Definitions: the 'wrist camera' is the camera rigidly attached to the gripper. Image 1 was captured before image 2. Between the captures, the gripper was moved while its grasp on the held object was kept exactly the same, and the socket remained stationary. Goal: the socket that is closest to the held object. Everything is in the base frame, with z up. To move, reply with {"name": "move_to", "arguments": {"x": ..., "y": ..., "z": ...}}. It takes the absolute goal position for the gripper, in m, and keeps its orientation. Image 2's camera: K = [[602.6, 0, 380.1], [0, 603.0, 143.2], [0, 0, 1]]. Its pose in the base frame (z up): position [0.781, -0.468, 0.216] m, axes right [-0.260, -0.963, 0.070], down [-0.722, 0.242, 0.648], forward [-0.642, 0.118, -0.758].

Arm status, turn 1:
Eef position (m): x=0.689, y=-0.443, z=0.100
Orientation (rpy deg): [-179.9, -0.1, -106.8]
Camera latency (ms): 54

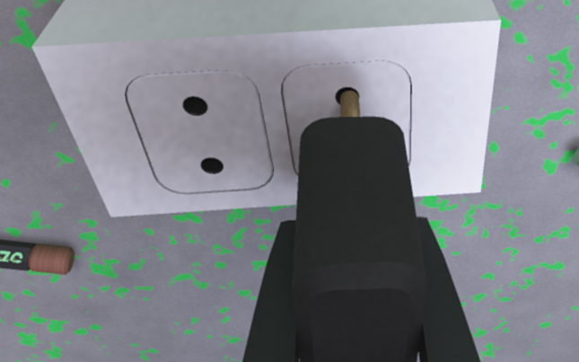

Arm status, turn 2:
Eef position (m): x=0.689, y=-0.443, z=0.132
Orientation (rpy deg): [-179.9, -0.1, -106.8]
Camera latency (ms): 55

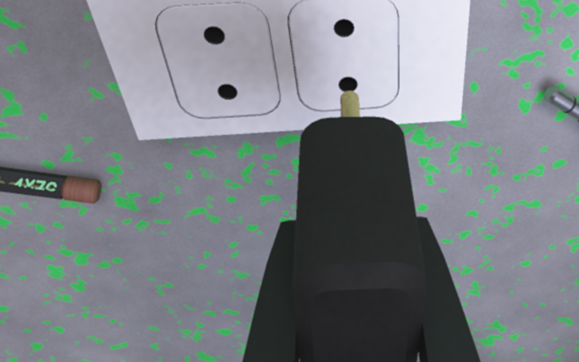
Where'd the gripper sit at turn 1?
x=0.689, y=-0.443, z=0.100
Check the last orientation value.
[-179.9, -0.1, -106.8]
